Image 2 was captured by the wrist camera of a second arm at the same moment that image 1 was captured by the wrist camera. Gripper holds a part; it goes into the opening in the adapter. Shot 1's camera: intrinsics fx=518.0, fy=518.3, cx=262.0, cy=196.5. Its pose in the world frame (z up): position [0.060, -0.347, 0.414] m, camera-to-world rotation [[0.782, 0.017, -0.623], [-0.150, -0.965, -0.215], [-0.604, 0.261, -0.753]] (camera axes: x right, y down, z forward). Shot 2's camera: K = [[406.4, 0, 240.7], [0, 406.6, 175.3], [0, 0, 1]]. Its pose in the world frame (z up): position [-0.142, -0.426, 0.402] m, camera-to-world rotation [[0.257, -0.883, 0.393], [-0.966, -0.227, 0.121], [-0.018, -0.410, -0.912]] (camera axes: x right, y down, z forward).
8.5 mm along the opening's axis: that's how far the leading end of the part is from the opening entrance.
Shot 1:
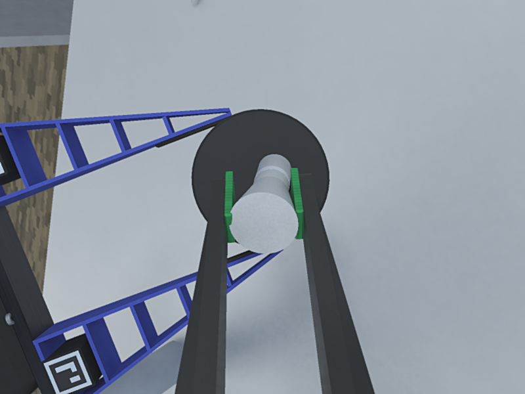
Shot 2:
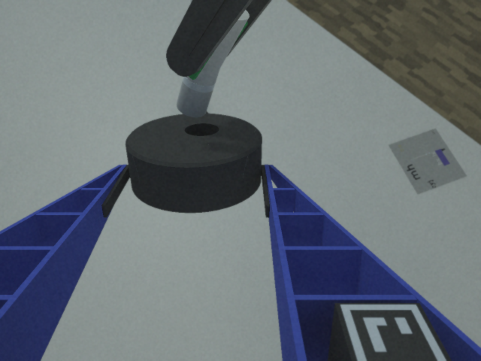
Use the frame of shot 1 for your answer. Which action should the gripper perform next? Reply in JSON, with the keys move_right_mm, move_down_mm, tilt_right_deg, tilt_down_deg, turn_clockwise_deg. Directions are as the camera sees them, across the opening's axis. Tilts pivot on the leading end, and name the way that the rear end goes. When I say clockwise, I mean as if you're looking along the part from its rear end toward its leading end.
{"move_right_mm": 0.2, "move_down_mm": 4.3, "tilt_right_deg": 4, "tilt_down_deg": -21, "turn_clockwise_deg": 0}
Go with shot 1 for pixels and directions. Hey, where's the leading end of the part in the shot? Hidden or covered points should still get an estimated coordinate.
(274, 169)
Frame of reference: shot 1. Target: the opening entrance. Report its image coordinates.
(275, 179)
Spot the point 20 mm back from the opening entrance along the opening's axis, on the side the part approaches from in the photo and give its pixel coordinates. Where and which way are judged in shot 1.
(275, 182)
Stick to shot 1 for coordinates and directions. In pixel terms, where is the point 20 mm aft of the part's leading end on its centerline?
(270, 191)
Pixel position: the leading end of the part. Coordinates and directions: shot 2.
(191, 108)
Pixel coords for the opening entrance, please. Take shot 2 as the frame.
(201, 129)
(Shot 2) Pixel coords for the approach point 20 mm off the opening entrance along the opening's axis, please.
(199, 81)
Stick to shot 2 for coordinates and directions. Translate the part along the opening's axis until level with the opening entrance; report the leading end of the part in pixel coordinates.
(192, 128)
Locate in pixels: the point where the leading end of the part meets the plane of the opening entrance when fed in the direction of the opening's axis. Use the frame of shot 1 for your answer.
(275, 168)
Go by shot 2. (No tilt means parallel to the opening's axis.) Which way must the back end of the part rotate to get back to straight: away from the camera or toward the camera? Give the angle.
Away from the camera, 14.0°
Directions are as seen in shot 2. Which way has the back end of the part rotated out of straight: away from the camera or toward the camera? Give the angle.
Toward the camera, 14.0°
